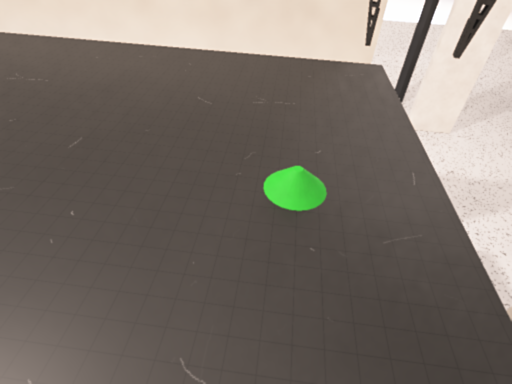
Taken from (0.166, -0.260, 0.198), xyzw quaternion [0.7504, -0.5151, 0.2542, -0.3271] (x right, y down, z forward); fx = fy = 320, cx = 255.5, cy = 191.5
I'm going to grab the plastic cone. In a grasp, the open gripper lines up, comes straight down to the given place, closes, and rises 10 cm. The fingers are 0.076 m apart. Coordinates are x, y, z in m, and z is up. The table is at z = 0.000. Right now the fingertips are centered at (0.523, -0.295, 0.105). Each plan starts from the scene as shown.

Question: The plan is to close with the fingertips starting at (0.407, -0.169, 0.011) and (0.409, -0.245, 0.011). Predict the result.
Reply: It slips out of the fingers as they lift.

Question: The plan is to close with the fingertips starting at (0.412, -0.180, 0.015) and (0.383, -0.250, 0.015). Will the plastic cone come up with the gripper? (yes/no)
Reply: no

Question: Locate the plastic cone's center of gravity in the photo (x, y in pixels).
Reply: (295, 182)

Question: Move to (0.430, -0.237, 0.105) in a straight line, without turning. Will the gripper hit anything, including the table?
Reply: No

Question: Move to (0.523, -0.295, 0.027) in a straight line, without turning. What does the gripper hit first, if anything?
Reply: Nothing

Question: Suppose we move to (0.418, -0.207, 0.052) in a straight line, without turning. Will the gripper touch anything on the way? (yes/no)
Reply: no
